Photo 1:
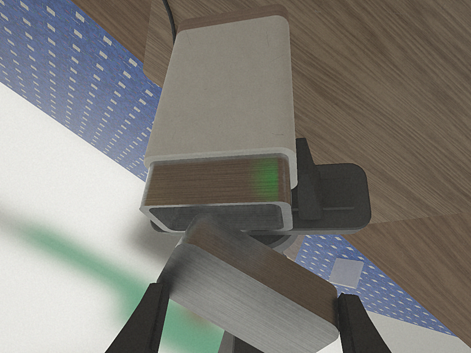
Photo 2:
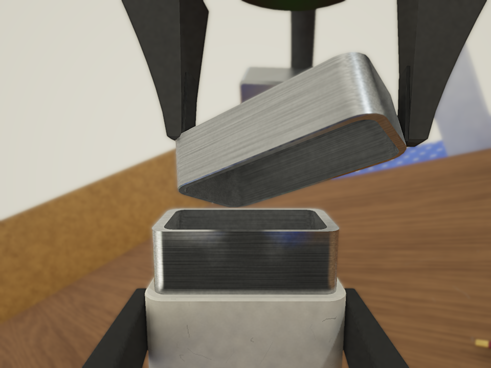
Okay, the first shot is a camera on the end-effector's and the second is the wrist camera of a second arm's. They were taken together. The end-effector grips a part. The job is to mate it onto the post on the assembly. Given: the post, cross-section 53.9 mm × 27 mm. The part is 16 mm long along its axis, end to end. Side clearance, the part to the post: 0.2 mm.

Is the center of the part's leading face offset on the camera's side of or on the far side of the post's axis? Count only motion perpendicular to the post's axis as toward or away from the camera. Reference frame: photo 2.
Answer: camera's side
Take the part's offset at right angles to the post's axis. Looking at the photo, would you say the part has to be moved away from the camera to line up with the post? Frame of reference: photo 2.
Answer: Yes
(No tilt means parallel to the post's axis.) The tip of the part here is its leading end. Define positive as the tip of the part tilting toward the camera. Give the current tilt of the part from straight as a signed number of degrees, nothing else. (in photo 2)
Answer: 30
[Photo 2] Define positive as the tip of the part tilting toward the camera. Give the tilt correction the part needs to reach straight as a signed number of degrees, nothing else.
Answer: -30
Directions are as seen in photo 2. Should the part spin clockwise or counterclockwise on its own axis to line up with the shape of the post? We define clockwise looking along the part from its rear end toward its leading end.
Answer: counterclockwise
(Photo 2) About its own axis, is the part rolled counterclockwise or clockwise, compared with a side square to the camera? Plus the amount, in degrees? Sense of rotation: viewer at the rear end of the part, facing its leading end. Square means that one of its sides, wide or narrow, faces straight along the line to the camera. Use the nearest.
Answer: clockwise, 26°
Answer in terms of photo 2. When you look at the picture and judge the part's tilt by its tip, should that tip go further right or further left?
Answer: The tip should go further left.
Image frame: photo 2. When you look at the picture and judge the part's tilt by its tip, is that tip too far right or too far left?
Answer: The tip is too far right.
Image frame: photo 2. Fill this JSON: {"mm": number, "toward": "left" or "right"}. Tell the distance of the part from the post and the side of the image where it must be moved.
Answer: {"mm": 11.8, "toward": "left"}
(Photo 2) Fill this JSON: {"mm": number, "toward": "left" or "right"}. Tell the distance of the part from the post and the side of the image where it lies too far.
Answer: {"mm": 11.8, "toward": "right"}
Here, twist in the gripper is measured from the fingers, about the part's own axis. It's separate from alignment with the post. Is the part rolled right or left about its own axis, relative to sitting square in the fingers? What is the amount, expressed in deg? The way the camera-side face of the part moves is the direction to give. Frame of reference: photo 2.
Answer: left, 25°
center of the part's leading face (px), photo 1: (251, 272)
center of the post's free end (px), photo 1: (218, 219)
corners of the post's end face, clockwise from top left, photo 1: (134, 206), (290, 201), (293, 230), (165, 232)
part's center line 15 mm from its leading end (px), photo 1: (242, 307)
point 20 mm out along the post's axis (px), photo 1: (213, 274)
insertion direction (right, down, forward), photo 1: [0.06, -0.86, 0.51]
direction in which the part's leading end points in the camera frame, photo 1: [0.26, -0.49, 0.83]
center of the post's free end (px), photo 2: (245, 218)
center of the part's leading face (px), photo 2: (286, 173)
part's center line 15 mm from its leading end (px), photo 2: (278, 124)
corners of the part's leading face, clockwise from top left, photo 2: (167, 191), (378, 107), (411, 154), (235, 210)
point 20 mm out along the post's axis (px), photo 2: (245, 155)
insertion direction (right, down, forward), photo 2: [0.00, 0.99, 0.17]
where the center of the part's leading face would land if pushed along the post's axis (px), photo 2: (285, 231)
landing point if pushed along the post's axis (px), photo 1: (253, 231)
